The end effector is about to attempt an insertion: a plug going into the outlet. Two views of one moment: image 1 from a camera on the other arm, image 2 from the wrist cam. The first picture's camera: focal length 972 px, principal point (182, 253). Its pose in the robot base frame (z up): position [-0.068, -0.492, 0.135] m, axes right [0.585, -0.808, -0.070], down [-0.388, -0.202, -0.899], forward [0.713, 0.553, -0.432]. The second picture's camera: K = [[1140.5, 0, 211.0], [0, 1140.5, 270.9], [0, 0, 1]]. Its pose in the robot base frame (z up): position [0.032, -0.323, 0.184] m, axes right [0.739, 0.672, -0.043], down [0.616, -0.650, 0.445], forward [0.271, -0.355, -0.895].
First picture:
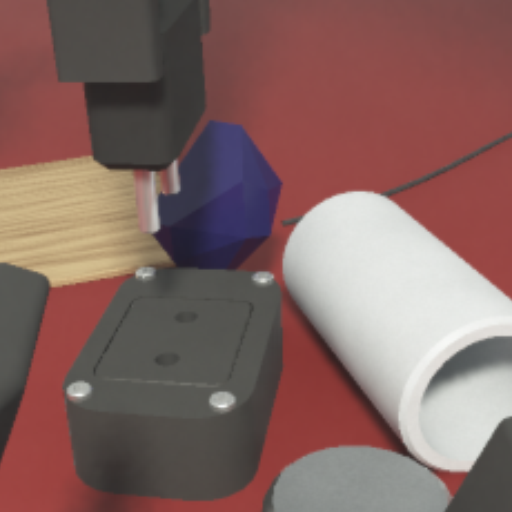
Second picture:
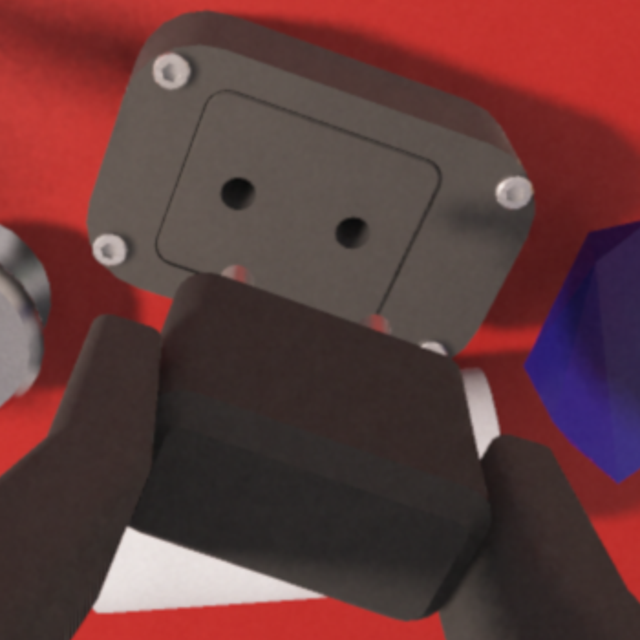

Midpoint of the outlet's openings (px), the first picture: (176, 337)
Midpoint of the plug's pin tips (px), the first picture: (160, 210)
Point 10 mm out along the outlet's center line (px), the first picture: (173, 299)
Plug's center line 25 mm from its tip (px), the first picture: (149, 100)
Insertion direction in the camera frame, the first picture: [0.07, 0.90, 0.43]
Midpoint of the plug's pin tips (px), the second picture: (305, 303)
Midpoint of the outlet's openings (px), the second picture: (295, 213)
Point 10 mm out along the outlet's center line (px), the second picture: (297, 240)
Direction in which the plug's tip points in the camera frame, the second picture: [0.09, -0.43, 0.90]
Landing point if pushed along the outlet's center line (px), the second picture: (299, 206)
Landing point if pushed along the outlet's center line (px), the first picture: (171, 336)

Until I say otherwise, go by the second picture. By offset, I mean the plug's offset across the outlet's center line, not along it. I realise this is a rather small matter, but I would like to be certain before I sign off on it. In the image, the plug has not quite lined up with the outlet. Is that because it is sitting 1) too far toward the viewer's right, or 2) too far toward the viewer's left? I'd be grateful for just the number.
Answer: 1

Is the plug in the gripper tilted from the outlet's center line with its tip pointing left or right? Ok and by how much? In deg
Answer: Right, 3°

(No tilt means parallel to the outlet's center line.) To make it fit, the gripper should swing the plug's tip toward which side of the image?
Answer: Left

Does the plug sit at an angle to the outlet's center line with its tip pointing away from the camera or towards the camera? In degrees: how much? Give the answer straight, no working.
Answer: Away, 1°

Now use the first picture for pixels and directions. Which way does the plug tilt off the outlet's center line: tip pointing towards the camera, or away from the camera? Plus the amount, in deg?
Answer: Away, 3°

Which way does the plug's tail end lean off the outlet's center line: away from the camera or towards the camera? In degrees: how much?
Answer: Towards, 3°
